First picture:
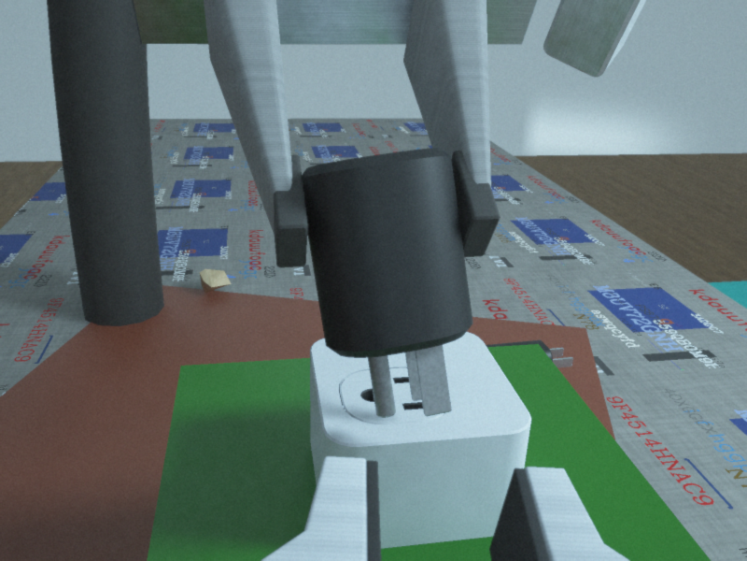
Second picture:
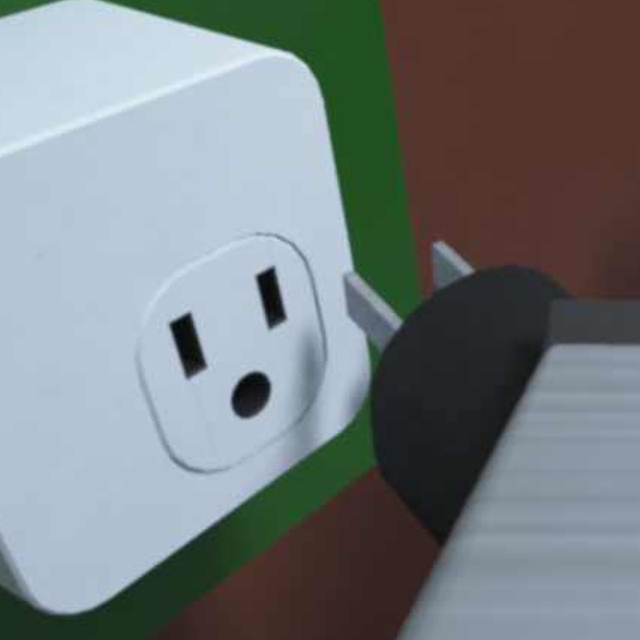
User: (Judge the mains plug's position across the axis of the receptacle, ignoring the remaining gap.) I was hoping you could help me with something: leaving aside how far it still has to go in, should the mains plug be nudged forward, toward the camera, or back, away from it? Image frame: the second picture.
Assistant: forward
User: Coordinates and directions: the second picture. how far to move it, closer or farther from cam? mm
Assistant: closer, 13.8 mm
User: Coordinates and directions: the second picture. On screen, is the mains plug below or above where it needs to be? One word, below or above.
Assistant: above
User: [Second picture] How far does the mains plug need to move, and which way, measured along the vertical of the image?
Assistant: 13.4 mm toward the bottom
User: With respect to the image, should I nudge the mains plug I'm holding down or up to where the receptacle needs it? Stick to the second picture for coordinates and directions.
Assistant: down
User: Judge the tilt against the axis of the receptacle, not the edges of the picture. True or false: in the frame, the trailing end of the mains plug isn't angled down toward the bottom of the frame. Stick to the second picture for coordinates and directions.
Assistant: False
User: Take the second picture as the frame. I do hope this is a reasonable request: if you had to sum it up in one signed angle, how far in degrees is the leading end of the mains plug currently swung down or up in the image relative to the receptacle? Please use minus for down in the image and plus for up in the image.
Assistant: +18°
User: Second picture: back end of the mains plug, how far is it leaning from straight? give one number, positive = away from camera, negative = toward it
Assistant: -8°
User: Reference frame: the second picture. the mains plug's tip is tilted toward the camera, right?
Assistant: no
